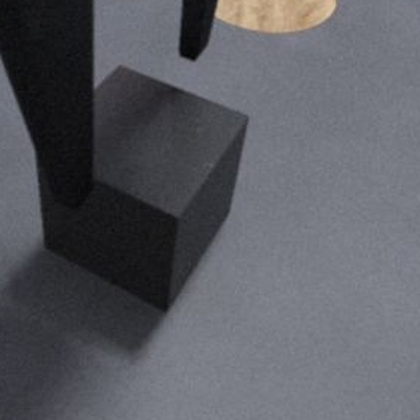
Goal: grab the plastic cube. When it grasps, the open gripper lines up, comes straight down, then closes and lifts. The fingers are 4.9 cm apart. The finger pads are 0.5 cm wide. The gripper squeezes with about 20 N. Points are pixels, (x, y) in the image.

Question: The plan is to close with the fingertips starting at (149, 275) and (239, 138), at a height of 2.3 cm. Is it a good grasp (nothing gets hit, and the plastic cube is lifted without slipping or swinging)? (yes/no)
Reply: yes
